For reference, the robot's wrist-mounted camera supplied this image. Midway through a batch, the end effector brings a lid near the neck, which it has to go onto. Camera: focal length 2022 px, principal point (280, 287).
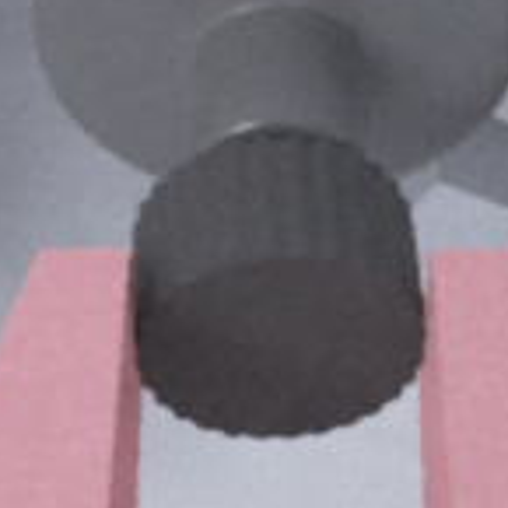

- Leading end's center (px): (273, 235)
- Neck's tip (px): (280, 188)
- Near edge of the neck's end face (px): (280, 121)
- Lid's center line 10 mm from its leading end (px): (280, 331)
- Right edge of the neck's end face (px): (374, 188)
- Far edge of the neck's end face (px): (280, 250)
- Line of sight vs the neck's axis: 47°
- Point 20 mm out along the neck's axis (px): (280, 376)
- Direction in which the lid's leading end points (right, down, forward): [-0.06, -0.76, 0.65]
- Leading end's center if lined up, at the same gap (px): (280, 258)
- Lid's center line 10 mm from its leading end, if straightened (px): (272, 331)
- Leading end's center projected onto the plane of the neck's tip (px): (273, 164)
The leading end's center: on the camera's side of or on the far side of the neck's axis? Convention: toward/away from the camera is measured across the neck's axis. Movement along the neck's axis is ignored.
Camera's side
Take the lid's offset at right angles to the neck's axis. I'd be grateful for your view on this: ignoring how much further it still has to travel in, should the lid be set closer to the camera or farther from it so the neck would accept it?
farther
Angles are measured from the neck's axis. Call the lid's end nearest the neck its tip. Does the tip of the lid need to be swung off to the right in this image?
Yes.
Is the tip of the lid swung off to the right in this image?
No.
